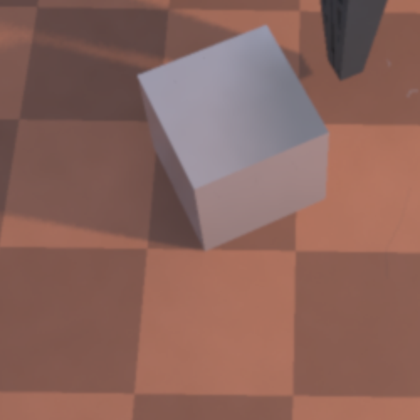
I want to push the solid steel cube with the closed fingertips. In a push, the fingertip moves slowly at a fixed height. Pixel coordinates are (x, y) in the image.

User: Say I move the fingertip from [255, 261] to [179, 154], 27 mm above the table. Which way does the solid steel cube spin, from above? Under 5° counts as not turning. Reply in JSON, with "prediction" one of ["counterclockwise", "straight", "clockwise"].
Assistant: {"prediction": "clockwise"}
